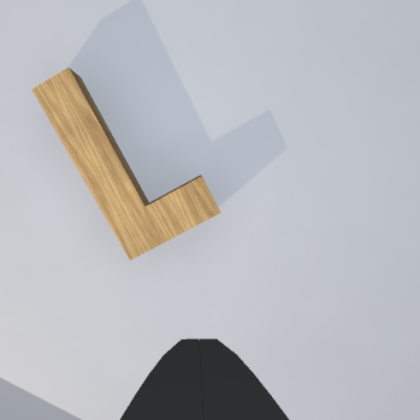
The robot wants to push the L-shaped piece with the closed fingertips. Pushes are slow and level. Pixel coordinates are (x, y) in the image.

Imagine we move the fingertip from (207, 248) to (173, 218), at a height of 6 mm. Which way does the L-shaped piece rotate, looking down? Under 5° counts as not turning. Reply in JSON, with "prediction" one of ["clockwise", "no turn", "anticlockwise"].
{"prediction": "no turn"}
